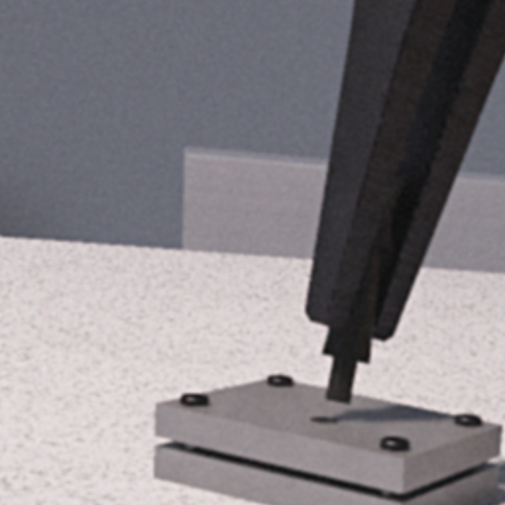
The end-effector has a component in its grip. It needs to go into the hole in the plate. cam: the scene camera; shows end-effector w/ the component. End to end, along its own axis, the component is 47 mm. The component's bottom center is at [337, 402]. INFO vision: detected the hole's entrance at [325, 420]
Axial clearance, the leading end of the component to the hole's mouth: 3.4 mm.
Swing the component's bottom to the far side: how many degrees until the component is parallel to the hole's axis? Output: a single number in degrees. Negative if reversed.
13

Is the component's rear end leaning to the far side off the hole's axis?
Yes

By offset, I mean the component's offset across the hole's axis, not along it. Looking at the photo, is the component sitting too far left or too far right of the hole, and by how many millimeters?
Too far right, 2 mm

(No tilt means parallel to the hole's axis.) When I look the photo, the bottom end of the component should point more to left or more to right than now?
right

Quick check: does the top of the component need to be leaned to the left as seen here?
Yes.
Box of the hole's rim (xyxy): [310, 416, 339, 423]
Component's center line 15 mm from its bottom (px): [351, 330]
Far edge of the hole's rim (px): [325, 416]
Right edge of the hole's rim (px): [339, 421]
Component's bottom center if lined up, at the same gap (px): [326, 403]
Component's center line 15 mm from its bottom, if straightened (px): [341, 329]
